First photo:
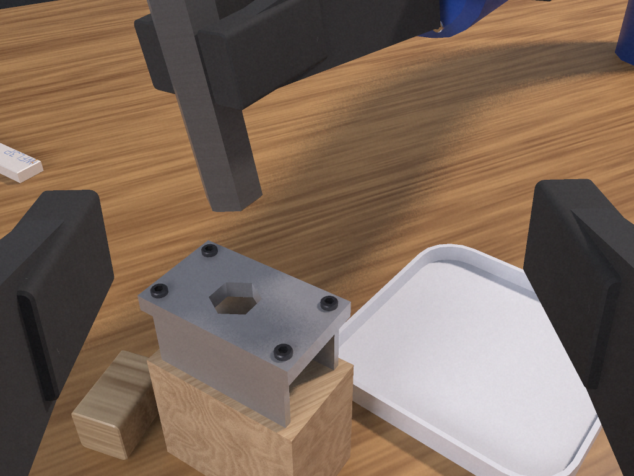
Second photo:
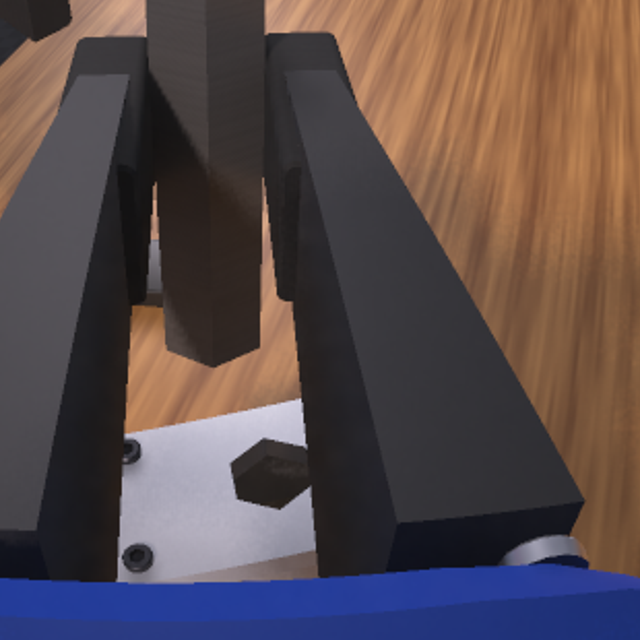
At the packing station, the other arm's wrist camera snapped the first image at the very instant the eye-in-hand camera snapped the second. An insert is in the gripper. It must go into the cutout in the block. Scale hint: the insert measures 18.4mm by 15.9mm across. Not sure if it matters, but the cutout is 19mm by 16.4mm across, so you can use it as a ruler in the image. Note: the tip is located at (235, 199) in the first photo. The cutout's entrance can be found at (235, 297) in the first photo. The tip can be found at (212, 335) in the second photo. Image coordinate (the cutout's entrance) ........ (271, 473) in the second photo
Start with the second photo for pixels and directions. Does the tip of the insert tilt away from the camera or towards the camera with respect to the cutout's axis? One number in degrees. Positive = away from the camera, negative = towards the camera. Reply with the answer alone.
-4
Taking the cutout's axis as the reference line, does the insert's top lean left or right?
Right
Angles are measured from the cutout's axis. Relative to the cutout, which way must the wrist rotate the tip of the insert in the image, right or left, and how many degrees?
Right, 8 degrees
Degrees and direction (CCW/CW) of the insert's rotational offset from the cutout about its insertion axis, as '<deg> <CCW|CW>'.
7 CW
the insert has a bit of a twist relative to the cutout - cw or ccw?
cw
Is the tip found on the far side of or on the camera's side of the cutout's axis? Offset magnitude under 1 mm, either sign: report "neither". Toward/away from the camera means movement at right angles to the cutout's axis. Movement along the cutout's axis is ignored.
Far side
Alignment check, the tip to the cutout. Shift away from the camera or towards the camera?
Towards
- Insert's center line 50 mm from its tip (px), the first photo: (192, 42)
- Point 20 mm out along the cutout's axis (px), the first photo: (230, 253)
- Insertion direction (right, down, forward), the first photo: [0.01, 0.79, 0.61]
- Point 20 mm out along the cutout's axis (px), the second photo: (261, 418)
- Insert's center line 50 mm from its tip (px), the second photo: (207, 80)
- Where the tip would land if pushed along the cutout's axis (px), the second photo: (244, 473)
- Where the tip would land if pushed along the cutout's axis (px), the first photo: (245, 306)
